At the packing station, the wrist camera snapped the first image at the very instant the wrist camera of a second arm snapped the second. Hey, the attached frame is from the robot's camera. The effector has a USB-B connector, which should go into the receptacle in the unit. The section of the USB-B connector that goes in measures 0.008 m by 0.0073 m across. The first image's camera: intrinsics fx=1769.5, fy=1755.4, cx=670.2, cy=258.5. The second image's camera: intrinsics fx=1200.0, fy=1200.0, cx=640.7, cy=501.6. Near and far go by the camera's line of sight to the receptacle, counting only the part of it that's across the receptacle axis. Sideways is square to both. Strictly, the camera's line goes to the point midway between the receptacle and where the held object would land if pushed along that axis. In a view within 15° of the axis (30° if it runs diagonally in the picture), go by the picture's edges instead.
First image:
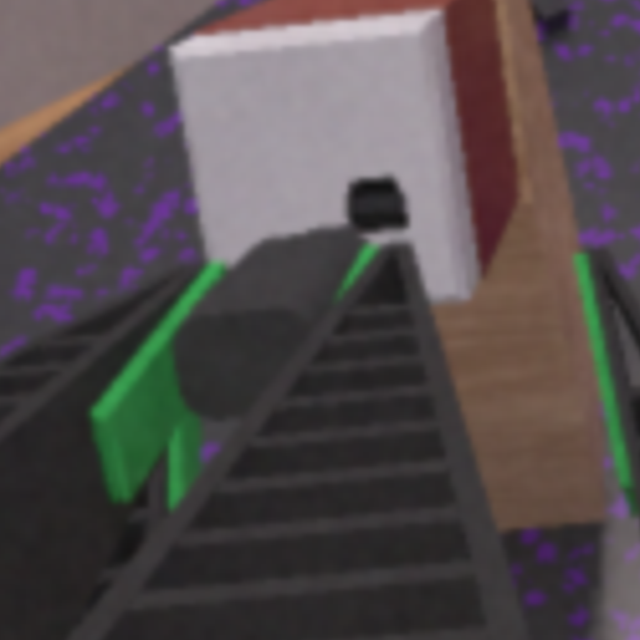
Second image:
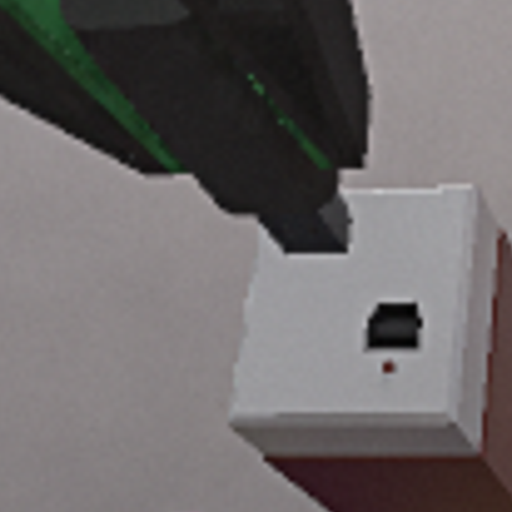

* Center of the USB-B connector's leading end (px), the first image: (336, 254)
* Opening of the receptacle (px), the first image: (375, 205)
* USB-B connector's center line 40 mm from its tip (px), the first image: (256, 354)
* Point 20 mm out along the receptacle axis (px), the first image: (347, 239)
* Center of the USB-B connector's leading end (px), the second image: (321, 228)
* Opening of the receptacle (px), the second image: (394, 325)
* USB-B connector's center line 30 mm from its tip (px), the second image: (206, 73)
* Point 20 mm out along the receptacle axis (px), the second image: (343, 257)
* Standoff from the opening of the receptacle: 27.4 mm
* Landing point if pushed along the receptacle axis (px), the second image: (393, 326)
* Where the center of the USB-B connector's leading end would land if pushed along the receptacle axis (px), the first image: (375, 205)
